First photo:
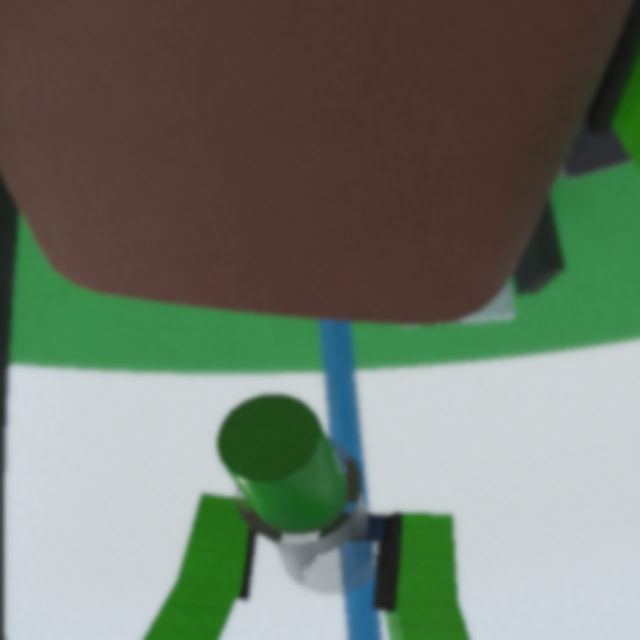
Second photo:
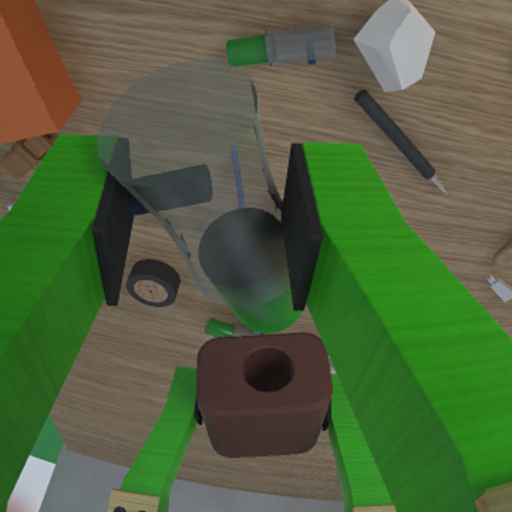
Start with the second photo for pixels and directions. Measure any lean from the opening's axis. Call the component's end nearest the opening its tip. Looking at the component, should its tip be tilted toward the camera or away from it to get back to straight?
toward
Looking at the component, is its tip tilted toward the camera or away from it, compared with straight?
away
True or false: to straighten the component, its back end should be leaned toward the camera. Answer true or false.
false
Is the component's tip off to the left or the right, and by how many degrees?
The right, 12°
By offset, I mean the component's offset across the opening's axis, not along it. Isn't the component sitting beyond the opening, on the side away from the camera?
No
